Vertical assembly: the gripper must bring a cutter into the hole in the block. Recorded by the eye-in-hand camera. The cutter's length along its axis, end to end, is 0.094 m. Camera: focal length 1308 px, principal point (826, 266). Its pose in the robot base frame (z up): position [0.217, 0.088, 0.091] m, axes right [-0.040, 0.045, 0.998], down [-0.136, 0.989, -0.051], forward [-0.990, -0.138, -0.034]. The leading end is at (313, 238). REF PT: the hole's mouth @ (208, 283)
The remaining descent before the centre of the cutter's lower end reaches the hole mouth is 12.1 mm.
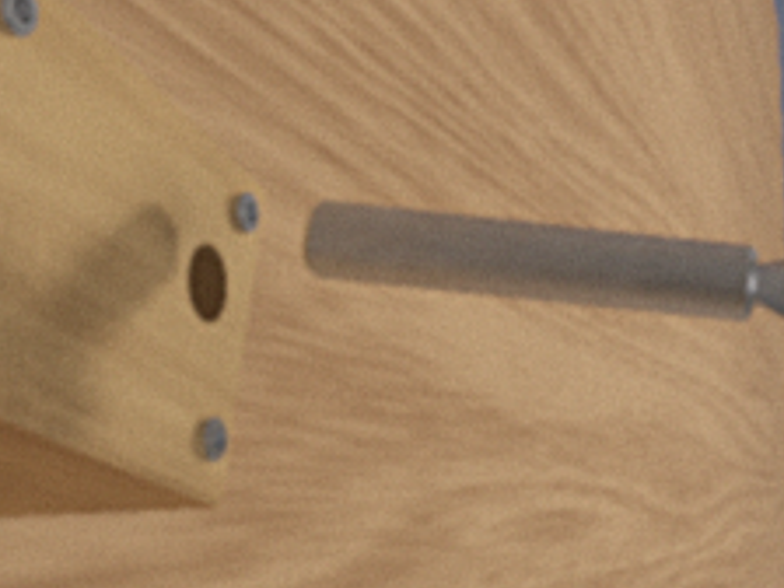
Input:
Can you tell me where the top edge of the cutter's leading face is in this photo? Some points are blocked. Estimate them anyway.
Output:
(316, 206)
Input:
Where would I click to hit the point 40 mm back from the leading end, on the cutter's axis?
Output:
(730, 281)
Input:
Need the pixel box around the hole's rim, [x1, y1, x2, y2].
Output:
[187, 242, 228, 323]
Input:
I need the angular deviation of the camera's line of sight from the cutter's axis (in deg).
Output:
73°
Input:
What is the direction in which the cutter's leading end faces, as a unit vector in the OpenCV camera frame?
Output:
[-0.99, -0.11, -0.08]
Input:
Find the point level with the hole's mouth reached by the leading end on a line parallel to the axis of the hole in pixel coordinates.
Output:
(189, 244)
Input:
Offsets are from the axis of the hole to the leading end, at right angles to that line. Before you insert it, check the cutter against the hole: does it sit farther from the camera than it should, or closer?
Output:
Closer
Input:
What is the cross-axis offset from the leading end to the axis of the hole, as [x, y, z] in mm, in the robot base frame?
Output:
[-3.7, 3.3, 0.0]
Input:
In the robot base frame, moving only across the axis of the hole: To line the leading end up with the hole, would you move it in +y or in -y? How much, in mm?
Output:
+y, 3.3 mm
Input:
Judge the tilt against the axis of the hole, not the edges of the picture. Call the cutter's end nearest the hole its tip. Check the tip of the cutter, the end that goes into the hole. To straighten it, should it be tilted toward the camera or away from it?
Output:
Away from it
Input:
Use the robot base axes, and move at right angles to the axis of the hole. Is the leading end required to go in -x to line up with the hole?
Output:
Yes
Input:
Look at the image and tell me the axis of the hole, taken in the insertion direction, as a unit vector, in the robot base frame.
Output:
[0.00, 0.00, -1.00]
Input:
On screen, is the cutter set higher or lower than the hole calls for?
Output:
higher
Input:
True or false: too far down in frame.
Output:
False
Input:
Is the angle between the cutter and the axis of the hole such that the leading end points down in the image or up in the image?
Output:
Up
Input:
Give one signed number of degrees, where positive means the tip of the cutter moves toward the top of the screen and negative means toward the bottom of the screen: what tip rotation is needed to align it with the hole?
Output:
-9
